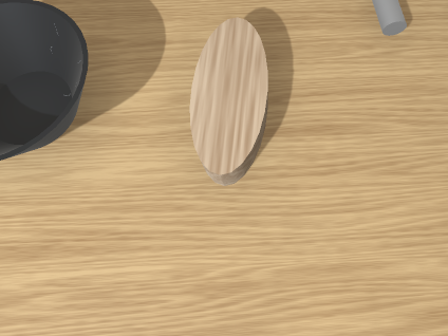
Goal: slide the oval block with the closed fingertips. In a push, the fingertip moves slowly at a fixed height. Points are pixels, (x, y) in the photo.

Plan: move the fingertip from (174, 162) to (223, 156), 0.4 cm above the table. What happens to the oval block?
It slides, and turns counterclockwise by about 25° (seen from above).
